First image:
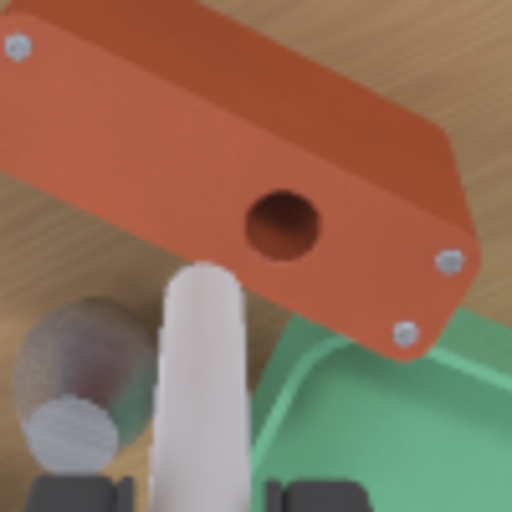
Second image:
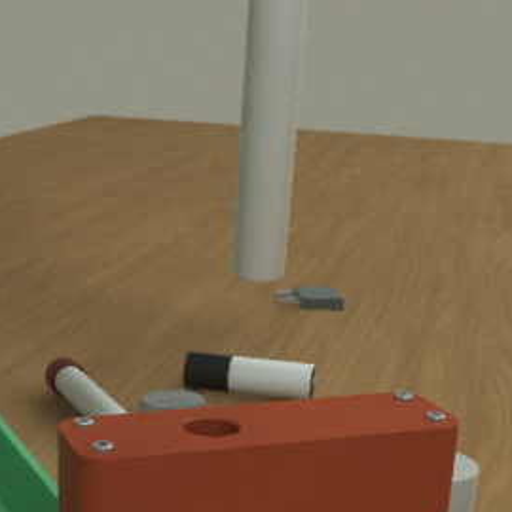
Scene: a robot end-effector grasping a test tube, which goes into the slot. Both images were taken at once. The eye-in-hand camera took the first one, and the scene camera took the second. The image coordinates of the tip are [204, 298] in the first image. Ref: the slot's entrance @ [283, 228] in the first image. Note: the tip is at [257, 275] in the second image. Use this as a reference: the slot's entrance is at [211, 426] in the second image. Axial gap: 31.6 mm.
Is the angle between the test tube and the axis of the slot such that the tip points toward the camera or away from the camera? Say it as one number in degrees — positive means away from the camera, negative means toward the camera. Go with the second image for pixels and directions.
4
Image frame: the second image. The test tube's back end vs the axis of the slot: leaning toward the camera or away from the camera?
toward
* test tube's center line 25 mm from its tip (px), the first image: [202, 367]
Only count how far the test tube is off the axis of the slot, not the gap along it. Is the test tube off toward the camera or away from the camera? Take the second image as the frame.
away from the camera
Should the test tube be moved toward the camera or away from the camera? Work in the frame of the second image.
toward the camera
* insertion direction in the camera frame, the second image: [-0.04, 0.93, 0.36]
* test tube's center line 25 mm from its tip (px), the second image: [266, 156]
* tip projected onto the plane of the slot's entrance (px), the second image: [249, 416]
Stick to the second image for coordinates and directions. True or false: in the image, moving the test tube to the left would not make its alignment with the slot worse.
True
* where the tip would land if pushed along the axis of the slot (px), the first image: [214, 219]
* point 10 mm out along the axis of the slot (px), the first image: [282, 251]
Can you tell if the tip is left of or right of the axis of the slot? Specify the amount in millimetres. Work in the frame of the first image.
11 mm left
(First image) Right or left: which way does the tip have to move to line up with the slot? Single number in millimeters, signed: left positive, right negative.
-11
